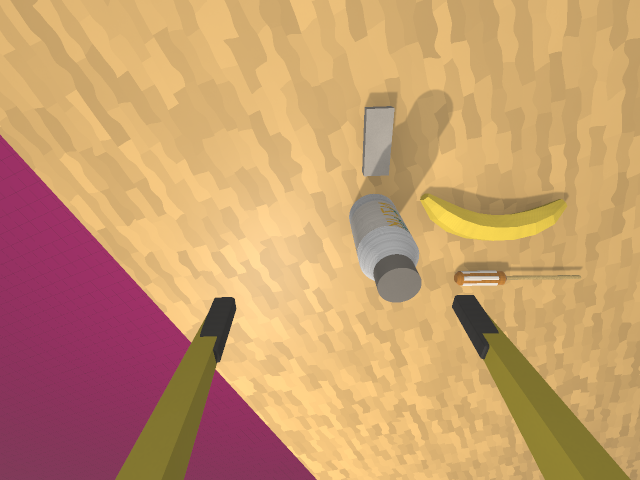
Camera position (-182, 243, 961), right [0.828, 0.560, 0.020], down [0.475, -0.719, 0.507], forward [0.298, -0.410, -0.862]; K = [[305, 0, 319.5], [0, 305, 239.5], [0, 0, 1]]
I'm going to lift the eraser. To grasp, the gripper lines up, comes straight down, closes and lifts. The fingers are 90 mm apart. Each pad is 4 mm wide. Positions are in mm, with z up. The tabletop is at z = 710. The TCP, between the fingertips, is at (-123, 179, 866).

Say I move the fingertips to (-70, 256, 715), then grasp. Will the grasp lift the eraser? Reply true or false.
false

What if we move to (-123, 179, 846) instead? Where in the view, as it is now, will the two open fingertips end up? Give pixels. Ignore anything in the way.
(245, 274) and (436, 272)

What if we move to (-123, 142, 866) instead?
(200, 353) and (394, 350)

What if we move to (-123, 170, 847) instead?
(235, 288) and (423, 287)

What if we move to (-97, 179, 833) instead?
(294, 280) and (462, 279)

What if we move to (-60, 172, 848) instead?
(346, 336) and (513, 334)

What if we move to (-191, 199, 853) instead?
(94, 162) and (348, 162)

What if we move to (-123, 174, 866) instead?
(231, 310) and (445, 307)

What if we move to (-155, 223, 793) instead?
(249, 129) and (419, 129)
